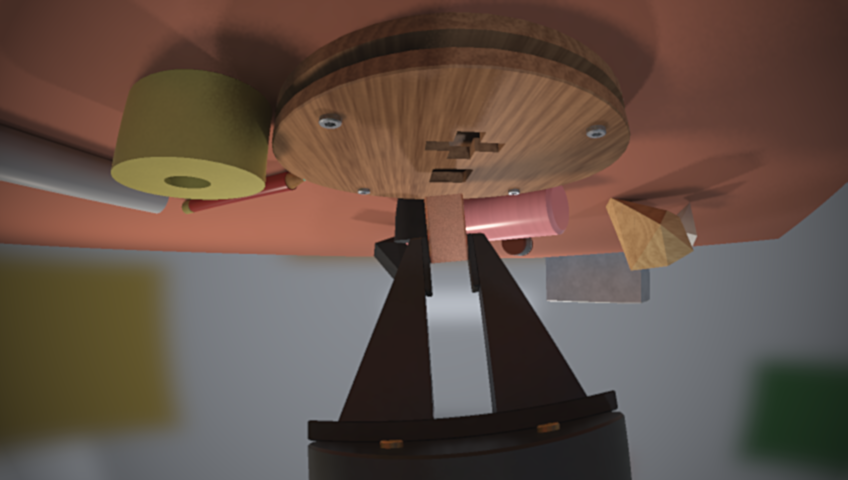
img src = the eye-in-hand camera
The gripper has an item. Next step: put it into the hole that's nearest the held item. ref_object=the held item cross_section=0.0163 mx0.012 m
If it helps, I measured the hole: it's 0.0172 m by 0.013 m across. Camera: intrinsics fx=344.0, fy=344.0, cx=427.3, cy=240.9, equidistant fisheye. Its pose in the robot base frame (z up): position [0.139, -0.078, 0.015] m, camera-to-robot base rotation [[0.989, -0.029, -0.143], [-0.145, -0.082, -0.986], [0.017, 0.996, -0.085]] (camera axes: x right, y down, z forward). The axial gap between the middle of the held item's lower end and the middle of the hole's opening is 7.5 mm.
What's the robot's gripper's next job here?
Tilt the item's tail end 4° to the left and 3° nearer to the camera, pivoting on its leading end. Roll it 5° clockwise, as seen from its tail end. Move the item 0.0026 m to the right and 0.0010 m nearer to the camera. Then guide it straight in.

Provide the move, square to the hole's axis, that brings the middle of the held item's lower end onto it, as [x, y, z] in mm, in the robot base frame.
[2.6, 0.7, 0.0]

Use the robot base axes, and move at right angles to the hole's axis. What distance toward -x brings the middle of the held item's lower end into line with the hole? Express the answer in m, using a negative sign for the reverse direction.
-0.0026

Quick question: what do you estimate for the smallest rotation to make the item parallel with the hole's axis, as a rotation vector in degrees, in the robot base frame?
[-4, -4, 0]
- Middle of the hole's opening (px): [449, 176]
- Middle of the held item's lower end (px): [442, 198]
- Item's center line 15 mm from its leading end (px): [447, 243]
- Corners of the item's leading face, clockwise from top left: [424, 196], [462, 193], [459, 200], [425, 203]
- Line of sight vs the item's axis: 82°
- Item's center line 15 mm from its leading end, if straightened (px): [443, 244]
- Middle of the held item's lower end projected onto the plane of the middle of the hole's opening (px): [442, 177]
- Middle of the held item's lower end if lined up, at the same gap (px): [450, 198]
